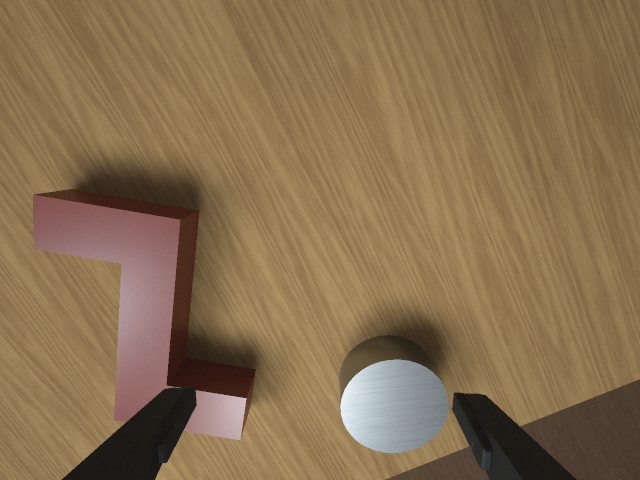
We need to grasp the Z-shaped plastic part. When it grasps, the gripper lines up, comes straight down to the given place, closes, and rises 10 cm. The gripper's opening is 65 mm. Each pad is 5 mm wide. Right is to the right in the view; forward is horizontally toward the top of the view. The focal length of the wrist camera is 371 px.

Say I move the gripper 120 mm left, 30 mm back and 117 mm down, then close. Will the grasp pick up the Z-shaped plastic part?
No
